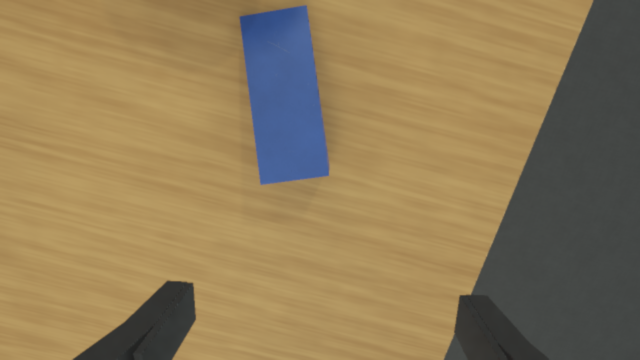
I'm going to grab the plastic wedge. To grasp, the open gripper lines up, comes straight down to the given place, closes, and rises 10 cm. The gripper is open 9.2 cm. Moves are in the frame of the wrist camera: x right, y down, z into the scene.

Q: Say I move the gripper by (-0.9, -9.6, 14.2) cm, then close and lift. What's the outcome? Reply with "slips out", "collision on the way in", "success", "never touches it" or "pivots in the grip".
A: success

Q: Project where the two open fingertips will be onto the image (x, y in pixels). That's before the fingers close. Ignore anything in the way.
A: (251, 111) and (371, 115)
